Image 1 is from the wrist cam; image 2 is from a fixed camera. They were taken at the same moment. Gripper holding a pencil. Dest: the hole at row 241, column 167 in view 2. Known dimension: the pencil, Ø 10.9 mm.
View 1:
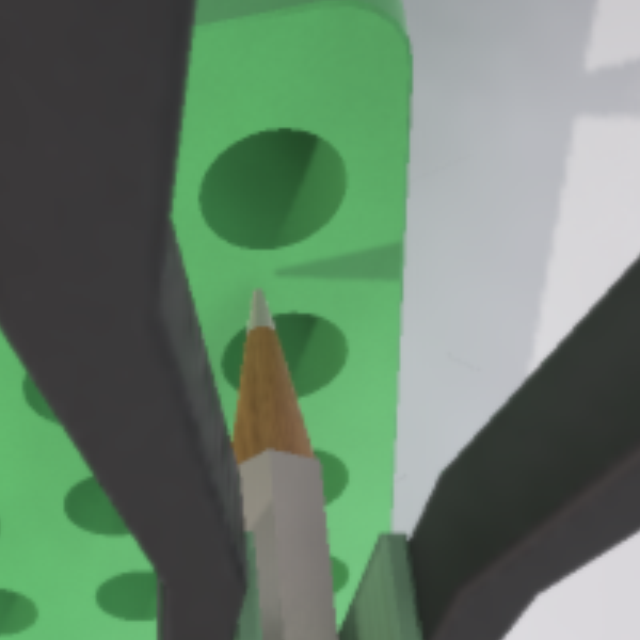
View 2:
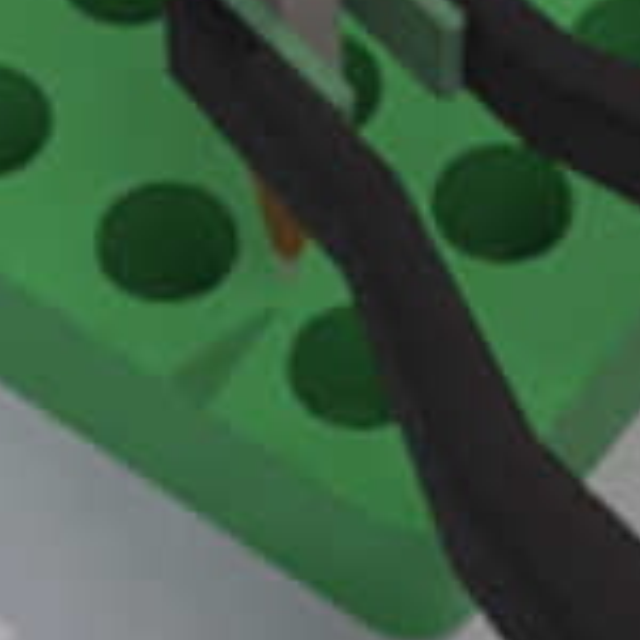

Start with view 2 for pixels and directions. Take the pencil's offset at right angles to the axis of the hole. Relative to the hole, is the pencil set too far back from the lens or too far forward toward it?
Too far forward toward the lens, 7 mm.

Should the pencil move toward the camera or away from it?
away

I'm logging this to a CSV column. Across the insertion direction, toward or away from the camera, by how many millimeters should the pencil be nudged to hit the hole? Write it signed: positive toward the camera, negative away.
-7

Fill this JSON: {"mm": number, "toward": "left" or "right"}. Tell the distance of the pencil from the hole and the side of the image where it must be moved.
{"mm": 12, "toward": "left"}

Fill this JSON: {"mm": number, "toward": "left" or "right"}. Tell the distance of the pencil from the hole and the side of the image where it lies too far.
{"mm": 12, "toward": "right"}
